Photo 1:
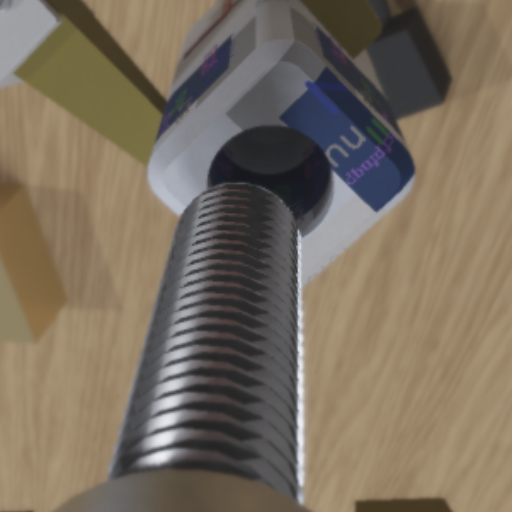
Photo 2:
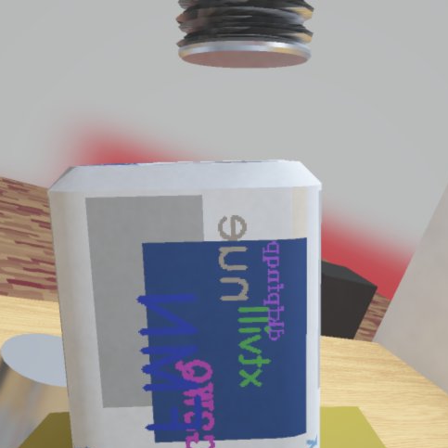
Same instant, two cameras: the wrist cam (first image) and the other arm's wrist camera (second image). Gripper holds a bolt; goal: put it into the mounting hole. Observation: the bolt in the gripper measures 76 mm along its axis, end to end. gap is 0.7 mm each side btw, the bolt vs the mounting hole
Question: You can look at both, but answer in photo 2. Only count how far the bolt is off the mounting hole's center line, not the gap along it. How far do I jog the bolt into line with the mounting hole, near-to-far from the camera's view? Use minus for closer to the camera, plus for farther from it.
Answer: +1.2 mm

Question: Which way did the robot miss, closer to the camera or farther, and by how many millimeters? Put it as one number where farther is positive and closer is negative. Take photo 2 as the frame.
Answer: -1.2 mm

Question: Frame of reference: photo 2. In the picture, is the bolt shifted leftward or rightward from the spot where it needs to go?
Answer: It's shifted rightward.

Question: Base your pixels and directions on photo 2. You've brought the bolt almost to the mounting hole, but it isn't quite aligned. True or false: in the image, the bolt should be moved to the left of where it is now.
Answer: True

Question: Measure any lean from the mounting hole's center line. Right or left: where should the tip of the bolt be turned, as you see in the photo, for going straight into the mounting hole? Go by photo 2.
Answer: right

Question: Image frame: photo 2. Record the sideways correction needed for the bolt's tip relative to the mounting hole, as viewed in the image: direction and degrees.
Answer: Right, 2°
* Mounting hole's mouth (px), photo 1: (270, 187)
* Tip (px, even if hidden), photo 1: (238, 238)
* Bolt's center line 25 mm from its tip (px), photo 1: (225, 334)
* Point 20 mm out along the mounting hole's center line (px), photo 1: (273, 246)
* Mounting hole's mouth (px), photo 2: (207, 162)
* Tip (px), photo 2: (244, 60)
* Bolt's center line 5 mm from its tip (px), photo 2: (245, 13)
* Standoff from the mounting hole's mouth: 11.5 mm
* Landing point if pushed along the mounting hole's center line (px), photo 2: (247, 161)
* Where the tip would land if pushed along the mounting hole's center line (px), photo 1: (239, 205)

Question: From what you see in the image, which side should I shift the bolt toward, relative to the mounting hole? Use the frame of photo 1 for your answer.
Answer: The right

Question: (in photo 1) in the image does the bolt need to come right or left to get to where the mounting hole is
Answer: right

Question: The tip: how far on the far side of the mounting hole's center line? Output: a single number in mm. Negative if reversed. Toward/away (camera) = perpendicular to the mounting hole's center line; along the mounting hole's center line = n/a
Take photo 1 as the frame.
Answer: +2.6

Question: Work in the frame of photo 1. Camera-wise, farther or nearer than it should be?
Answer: Farther
